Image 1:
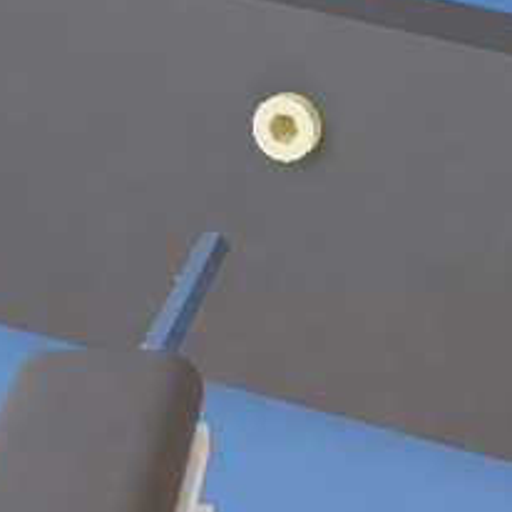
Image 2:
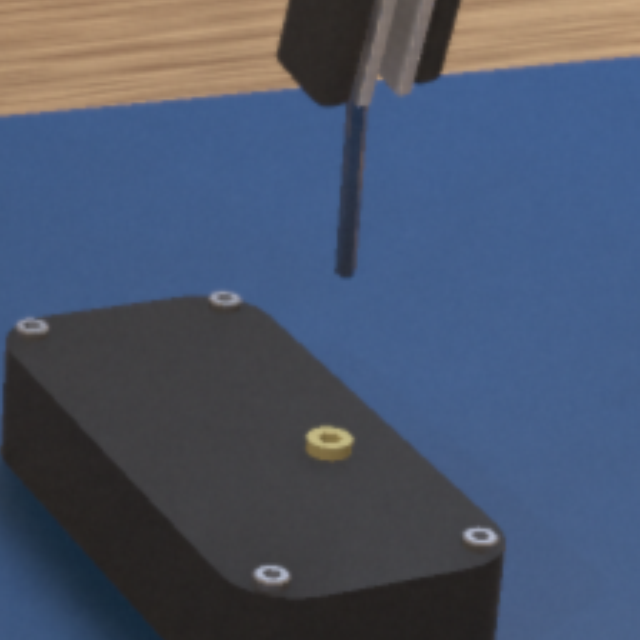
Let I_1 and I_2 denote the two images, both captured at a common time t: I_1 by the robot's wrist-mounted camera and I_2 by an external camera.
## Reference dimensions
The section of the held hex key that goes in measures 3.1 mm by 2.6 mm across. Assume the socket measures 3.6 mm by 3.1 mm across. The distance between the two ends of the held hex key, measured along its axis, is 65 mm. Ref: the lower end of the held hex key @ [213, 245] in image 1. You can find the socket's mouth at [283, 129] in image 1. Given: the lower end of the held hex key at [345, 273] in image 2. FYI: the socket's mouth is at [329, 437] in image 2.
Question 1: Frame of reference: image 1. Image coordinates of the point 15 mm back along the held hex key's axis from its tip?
[172, 324]
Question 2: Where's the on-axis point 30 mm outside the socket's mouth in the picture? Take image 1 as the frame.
[159, 205]
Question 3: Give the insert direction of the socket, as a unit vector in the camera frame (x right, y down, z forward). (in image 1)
[0.27, -0.32, 0.91]
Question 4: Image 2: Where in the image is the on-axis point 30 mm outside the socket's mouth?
[345, 251]
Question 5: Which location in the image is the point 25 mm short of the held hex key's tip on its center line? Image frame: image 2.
[355, 129]
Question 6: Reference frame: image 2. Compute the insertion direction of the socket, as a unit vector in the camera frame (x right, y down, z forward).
[-0.10, 0.90, 0.42]
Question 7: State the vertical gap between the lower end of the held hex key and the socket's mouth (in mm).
29 mm
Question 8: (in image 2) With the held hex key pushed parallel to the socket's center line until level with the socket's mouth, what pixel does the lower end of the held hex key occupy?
[329, 455]
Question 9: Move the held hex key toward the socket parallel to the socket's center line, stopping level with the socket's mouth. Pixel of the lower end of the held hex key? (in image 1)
[326, 165]
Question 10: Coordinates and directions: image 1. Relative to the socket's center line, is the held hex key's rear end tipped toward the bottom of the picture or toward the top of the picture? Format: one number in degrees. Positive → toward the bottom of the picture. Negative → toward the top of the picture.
9
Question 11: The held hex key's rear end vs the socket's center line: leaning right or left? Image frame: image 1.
right
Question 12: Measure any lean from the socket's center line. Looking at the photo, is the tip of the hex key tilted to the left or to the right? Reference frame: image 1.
To the left.
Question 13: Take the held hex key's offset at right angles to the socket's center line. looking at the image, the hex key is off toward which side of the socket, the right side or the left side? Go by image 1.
the right side
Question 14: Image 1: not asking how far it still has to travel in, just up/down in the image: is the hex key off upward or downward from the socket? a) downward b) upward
a
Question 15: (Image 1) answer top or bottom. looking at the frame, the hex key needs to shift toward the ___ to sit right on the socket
top
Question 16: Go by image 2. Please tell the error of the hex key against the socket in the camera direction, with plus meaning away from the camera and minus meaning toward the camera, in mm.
-6 mm
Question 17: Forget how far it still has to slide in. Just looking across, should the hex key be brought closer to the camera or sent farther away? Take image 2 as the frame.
farther away
